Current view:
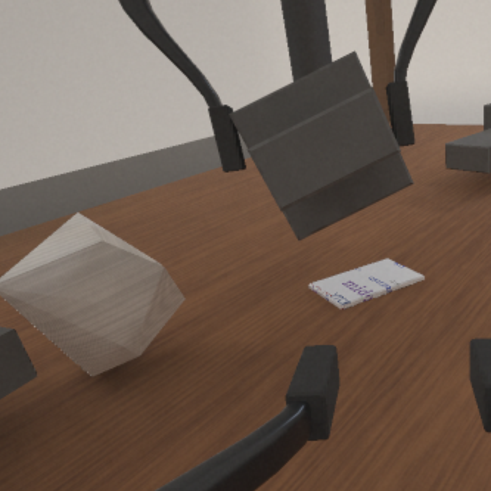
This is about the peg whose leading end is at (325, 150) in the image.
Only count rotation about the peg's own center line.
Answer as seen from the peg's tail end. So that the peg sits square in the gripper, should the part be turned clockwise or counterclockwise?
counterclockwise
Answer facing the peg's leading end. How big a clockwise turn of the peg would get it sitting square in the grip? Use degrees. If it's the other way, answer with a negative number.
17
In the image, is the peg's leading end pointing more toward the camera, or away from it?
toward
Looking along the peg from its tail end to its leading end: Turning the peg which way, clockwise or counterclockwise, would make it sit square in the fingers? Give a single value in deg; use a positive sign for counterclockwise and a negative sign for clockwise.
17
